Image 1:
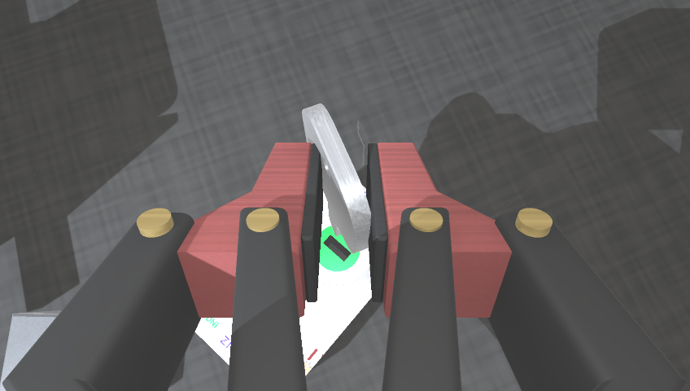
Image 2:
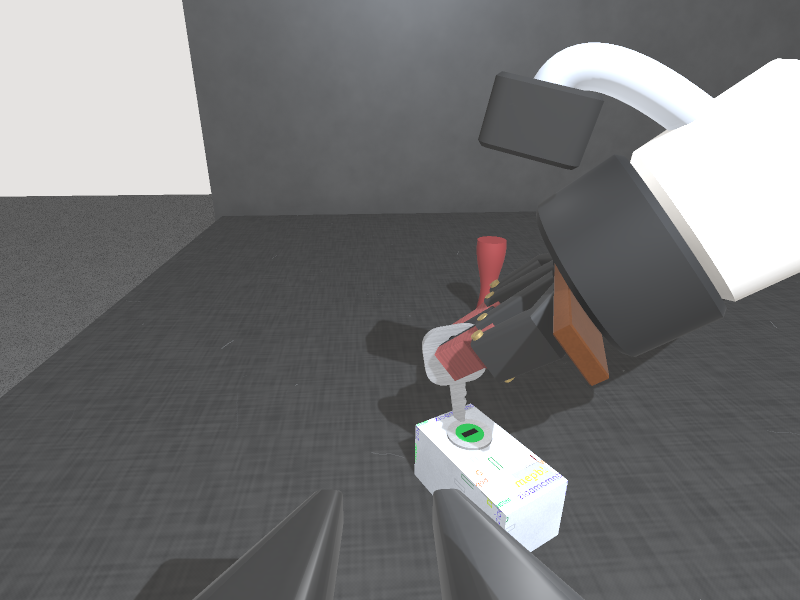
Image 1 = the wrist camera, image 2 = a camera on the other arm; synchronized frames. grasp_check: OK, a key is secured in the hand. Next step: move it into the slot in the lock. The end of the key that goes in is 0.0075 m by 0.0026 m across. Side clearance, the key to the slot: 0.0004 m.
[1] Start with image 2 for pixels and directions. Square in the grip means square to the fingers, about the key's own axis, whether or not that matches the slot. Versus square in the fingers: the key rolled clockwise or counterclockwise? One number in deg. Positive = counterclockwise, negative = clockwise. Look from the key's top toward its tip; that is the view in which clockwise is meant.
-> +22
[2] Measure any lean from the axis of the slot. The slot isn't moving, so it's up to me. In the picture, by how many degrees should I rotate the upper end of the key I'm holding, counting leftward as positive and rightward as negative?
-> -9°
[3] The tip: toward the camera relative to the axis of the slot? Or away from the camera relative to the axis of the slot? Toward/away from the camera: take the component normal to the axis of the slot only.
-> Away
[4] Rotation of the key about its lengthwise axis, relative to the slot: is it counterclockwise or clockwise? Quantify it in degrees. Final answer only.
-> 27° clockwise
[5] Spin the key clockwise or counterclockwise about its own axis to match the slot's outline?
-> Counterclockwise
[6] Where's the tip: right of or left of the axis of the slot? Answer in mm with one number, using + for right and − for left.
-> -3.9
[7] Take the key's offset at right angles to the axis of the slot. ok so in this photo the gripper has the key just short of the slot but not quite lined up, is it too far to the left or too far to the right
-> too far to the left
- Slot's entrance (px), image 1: [337, 248]
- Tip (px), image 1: [338, 231]
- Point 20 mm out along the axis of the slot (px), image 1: [337, 239]
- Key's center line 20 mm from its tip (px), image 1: [337, 206]
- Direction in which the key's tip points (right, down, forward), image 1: [0.00, 0.36, 0.93]
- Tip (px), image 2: [462, 419]
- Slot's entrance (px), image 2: [469, 432]
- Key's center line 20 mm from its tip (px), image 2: [457, 383]
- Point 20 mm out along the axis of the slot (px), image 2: [472, 396]
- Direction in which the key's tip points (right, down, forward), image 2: [0.15, 0.92, 0.36]
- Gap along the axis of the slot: 6.2 mm
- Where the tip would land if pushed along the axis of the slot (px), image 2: [461, 430]
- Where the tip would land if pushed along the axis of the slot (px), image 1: [338, 234]
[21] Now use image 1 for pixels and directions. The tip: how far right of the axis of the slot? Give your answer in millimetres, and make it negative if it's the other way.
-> +0.4
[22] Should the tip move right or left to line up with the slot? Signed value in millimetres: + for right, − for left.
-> -0.4
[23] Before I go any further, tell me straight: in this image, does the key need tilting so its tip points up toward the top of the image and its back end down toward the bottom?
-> Yes
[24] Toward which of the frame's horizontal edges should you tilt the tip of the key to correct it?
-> Toward the top edge
